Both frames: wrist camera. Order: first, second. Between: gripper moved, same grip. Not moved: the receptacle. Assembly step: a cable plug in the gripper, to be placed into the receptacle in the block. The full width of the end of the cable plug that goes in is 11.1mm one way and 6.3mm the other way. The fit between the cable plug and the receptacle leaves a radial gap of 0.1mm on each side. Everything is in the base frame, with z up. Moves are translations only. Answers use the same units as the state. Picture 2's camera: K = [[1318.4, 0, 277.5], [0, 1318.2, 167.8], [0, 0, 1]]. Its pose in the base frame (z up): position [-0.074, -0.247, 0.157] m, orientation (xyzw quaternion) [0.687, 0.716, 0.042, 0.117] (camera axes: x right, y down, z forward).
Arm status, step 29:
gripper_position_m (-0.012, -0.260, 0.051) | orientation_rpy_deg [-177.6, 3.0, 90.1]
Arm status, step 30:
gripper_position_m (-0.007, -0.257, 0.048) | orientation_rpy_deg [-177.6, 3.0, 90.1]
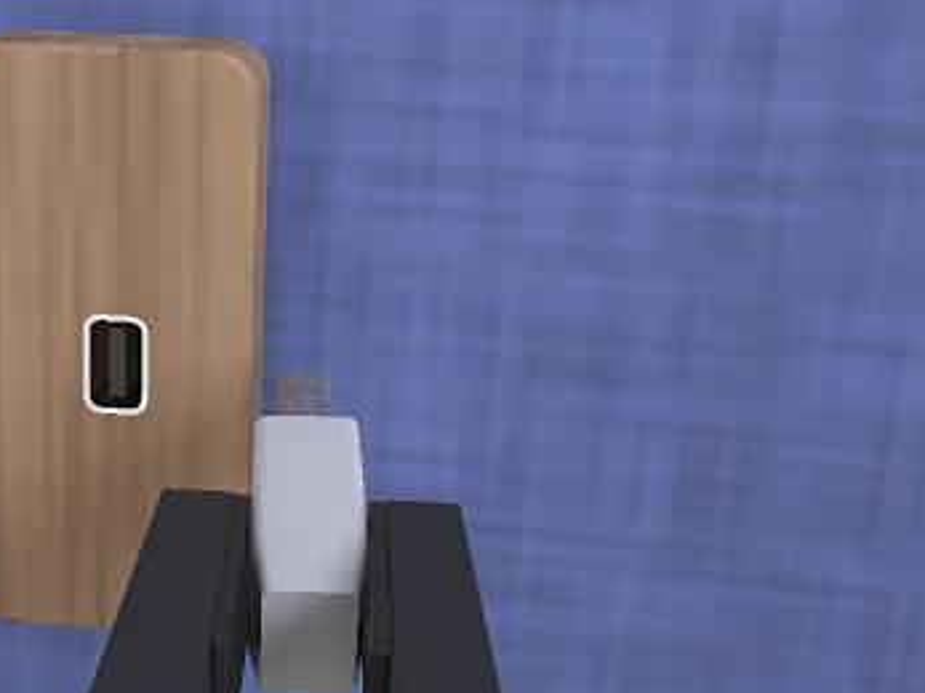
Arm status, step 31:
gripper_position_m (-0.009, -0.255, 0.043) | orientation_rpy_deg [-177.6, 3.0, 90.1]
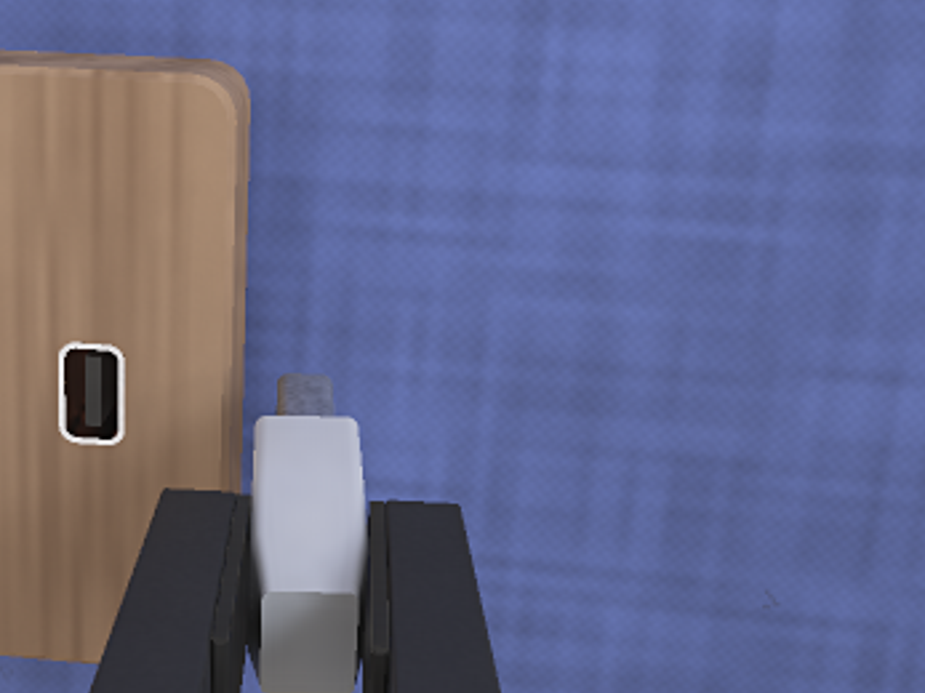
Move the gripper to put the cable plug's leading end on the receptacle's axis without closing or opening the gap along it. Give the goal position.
(-0.008, -0.281, 0.043)
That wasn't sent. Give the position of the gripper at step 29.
(-0.012, -0.260, 0.051)
